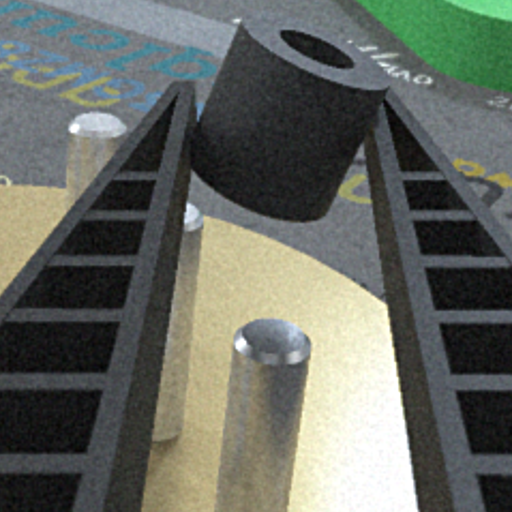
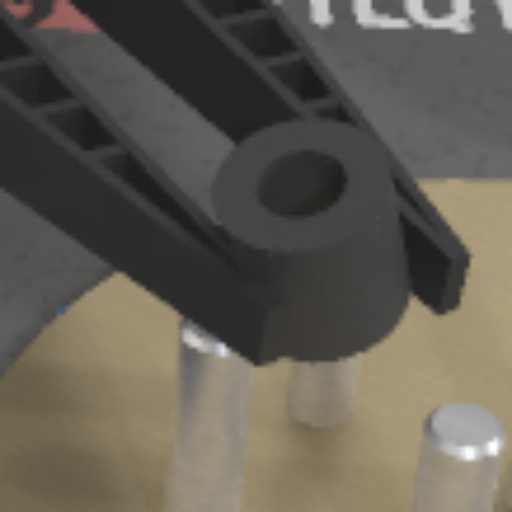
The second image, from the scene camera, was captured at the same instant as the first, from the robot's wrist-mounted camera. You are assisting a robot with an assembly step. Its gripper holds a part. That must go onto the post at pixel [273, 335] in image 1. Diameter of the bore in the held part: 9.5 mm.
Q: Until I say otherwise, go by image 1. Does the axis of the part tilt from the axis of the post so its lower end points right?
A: no
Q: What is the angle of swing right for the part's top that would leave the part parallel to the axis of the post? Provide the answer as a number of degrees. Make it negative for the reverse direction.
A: -16
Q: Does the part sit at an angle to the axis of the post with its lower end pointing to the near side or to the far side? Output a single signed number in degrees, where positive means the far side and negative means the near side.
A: -2
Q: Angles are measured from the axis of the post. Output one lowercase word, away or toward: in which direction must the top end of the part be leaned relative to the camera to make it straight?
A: toward
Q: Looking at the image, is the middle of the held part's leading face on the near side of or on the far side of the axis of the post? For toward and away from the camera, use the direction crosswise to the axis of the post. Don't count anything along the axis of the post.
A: far side
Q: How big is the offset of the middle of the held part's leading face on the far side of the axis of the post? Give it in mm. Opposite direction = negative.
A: 13.9
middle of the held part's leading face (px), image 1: (257, 180)
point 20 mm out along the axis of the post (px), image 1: (294, 176)
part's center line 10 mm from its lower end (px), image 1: (289, 108)
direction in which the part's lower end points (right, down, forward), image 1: [-0.39, 0.85, 0.35]
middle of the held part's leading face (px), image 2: (324, 296)
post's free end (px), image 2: (218, 322)
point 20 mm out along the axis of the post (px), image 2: (230, 180)
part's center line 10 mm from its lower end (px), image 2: (311, 235)
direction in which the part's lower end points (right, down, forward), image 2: [0.17, 0.68, 0.71]
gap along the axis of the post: 12.4 mm
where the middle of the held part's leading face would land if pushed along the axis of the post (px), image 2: (315, 384)
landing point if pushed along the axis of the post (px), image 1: (246, 269)
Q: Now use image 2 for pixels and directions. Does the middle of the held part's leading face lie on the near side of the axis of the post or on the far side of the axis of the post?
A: near side
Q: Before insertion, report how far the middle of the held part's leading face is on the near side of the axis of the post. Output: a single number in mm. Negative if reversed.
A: 9.0
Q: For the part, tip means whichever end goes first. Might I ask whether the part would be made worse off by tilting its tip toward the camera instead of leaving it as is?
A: No
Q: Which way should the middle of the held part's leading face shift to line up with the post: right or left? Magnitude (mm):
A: 11.4 mm left
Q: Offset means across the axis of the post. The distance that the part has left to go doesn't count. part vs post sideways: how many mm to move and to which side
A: 11.4 mm, left
